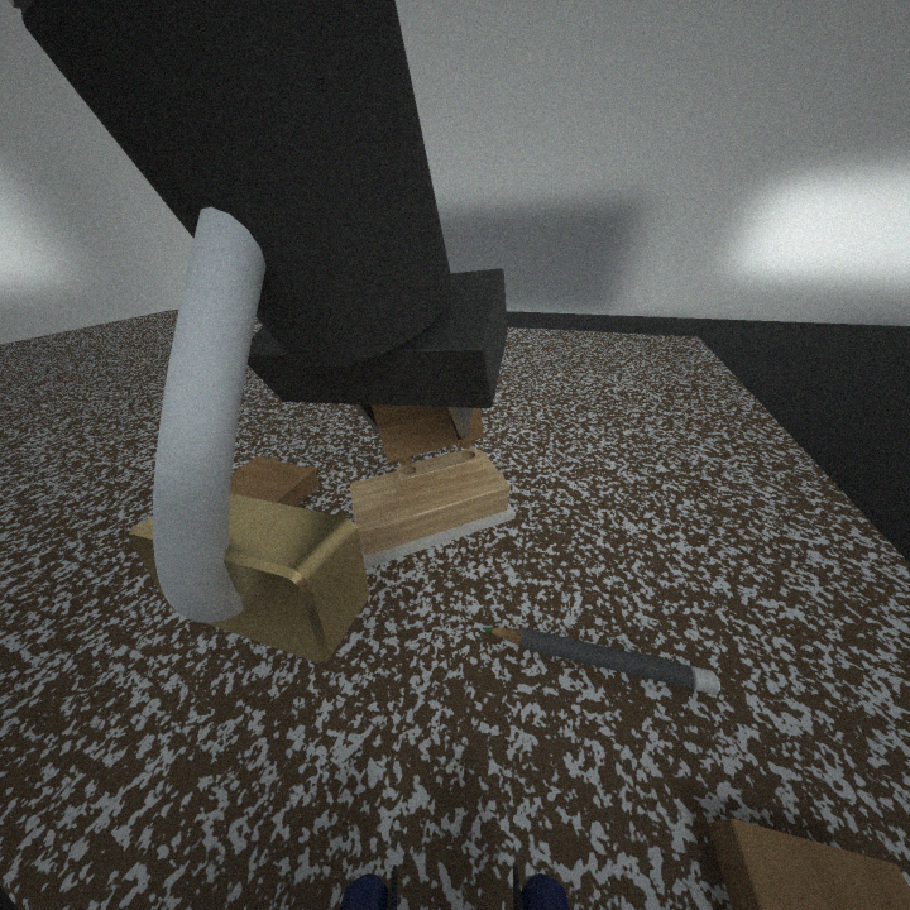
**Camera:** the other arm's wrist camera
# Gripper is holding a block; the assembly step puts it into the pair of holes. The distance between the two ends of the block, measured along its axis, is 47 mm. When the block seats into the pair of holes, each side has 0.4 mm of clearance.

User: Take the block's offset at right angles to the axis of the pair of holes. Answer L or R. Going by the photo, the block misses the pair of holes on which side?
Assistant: L
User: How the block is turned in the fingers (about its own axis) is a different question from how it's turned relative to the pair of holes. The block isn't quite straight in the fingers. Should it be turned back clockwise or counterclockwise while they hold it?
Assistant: It should be turned back clockwise, 32 degrees.
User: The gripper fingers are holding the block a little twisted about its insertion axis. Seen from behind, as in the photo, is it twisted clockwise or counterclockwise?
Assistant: Counterclockwise
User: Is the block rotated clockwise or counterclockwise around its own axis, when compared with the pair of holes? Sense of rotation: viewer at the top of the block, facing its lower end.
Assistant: clockwise
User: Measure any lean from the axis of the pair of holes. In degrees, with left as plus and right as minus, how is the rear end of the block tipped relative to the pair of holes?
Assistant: +6°
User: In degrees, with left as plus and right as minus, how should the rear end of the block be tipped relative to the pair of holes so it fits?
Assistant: -6°
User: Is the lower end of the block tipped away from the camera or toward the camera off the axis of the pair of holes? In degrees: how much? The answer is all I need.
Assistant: 6° toward
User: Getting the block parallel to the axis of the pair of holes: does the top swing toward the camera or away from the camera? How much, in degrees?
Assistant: 6° toward
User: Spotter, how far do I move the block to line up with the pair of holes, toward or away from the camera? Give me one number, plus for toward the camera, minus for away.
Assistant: +3.7 mm
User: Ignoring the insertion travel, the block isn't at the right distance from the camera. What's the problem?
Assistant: It's too far from the camera.
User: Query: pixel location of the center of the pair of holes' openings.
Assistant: [439, 462]
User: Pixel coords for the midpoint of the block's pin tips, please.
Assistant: [436, 454]
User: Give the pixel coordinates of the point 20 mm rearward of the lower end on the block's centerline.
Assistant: [430, 425]
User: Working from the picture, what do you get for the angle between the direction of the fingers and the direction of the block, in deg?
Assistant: 25
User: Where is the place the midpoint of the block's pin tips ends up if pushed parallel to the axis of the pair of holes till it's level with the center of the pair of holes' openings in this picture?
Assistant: [437, 459]
